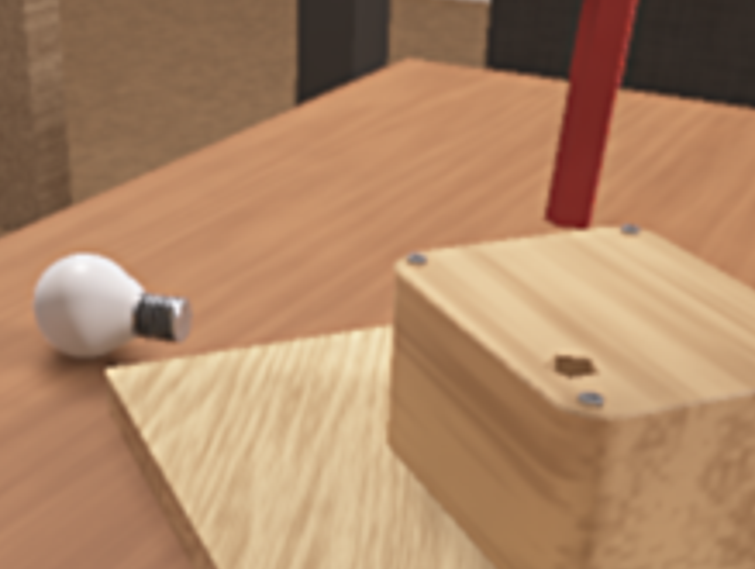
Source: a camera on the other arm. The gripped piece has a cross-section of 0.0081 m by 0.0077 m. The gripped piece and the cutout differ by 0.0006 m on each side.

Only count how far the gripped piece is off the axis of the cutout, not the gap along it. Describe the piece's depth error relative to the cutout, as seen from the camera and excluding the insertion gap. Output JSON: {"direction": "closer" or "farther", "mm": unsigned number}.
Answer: {"direction": "farther", "mm": 5.2}

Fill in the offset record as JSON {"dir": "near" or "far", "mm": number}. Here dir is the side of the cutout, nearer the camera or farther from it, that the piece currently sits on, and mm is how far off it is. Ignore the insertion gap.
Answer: {"dir": "far", "mm": 5.2}

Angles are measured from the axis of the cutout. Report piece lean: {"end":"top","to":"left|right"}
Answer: {"end":"top","to":"right"}

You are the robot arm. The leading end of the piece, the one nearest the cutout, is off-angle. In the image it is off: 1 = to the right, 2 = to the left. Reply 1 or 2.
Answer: 2

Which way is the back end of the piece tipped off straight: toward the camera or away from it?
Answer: The back end is tipped away from the camera.

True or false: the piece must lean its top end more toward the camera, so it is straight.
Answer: True

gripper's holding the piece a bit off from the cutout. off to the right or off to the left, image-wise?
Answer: to the left

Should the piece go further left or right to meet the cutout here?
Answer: right
